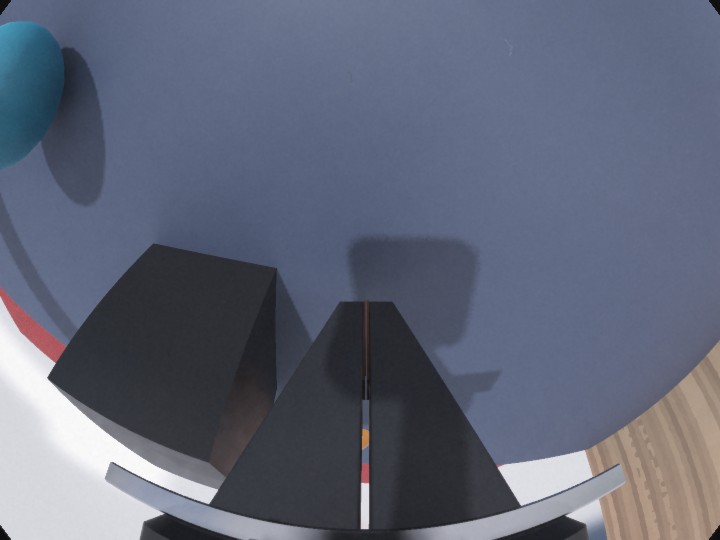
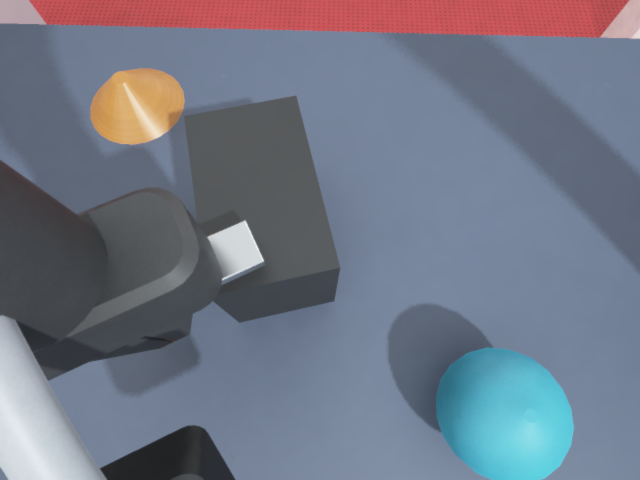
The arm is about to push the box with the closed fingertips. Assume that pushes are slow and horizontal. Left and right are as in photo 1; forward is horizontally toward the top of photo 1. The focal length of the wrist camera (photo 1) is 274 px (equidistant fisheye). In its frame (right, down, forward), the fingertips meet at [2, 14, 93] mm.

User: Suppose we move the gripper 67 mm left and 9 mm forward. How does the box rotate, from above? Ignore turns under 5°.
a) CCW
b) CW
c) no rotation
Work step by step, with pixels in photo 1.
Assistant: The push goes from [366, 312] to [185, 286].
In photo 1, it goes mostly left.
The center of mass is at [196, 391]. Projected to the push's height, it's at [212, 353].
The push's line passes above the center of mass.
Pushing left, above the center of mass, turns it counterclockwise.
Answer: a

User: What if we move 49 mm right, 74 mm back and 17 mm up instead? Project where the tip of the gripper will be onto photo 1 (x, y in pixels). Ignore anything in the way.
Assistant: [456, 431]

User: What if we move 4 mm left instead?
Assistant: [353, 312]

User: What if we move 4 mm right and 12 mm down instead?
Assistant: [375, 289]

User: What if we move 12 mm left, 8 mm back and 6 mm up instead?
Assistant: [331, 341]

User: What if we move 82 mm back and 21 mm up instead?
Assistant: [363, 445]

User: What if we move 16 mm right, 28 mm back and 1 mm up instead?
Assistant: [404, 360]
